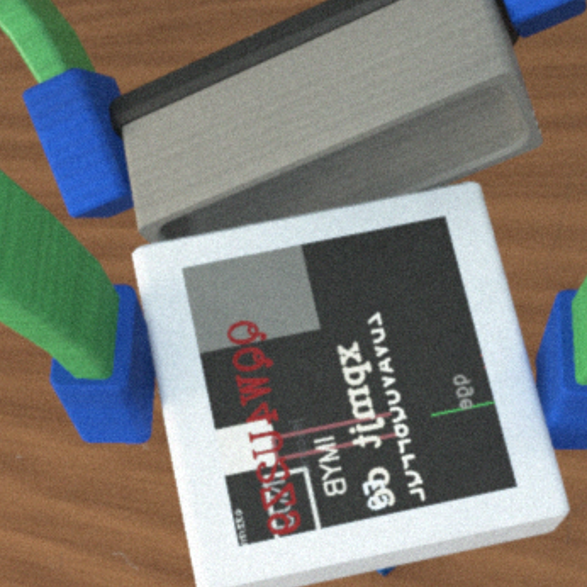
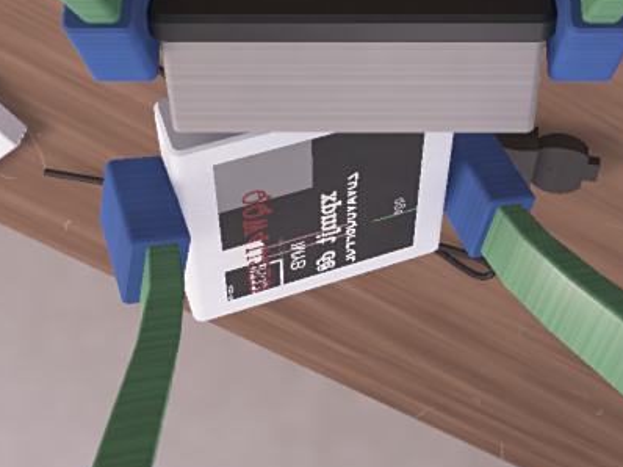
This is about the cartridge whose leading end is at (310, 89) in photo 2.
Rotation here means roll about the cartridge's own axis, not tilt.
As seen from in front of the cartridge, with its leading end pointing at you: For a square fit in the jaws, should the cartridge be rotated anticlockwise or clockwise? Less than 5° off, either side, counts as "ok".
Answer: ok
